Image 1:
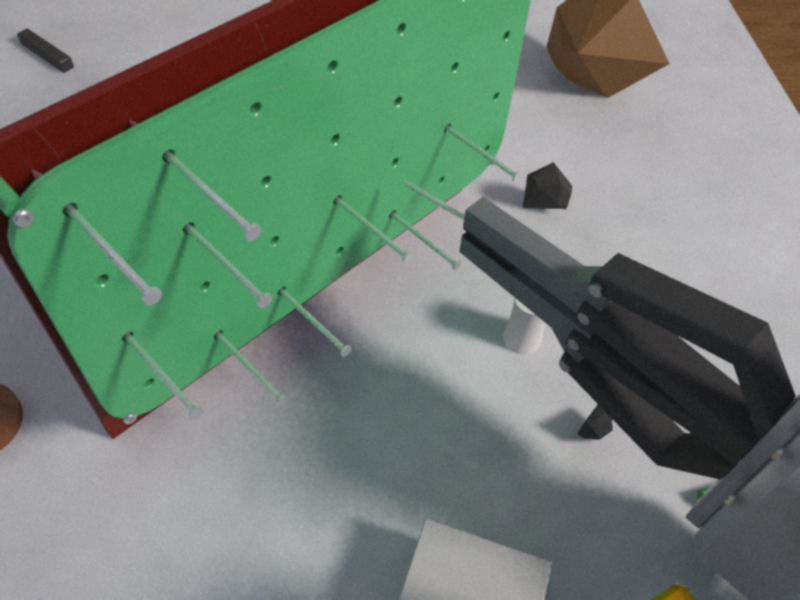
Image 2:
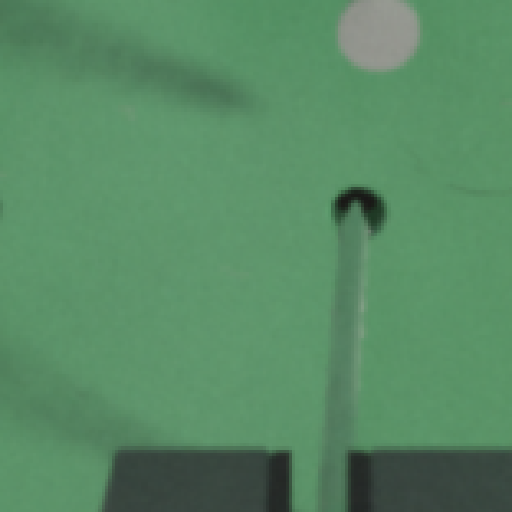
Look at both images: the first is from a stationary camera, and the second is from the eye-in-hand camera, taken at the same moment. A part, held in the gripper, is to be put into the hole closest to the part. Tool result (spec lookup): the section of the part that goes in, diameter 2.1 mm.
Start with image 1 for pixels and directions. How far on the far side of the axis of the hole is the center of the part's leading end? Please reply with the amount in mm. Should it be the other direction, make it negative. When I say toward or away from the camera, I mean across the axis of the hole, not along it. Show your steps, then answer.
Image 1: leading end at (401, 180), hole at (395, 162)
Image 2: leading end at (355, 203), hole at (357, 212)
Let g be the gap along the axis, d the offset away from image 1's camera, and s the offset downward in image 1
s ≈ 3.9 mm
In image 1 it looks 5.5 mm out along the axis: 0.86 g + 0.5 d = 5.5
In image 2 it looks -0.1 mm across the axis (right is positive): -0.83 d - 0.55 s = -0.1
Solving: g = 7.8 mm, d = -2.5 mm
So: -2.5
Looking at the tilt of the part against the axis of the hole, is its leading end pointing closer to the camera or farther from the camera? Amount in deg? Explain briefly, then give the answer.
If it were straight, the part would be seen about 61° from end-on
It's seen about 70° from end-on
Its tail end leans 70 - 61 = 9° farther from the camera, so its leading end points closer to the camera
So: Closer, 9°
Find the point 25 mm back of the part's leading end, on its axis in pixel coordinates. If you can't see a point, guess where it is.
(456, 213)
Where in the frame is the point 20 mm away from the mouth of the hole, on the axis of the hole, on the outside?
(433, 191)
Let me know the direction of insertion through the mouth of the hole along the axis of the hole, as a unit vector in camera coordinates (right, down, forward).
[-0.70, -0.59, 0.40]
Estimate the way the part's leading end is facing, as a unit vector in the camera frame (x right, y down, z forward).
[-0.81, -0.52, 0.28]
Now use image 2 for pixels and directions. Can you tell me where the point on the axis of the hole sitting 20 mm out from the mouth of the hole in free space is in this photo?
(362, 349)
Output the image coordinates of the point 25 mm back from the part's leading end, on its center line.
(337, 449)
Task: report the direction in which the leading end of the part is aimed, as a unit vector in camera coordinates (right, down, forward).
[0.06, -0.42, 0.91]
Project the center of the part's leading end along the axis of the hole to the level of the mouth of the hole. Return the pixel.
(353, 156)
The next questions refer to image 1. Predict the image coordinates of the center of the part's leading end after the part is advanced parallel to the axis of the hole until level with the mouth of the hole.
(386, 169)
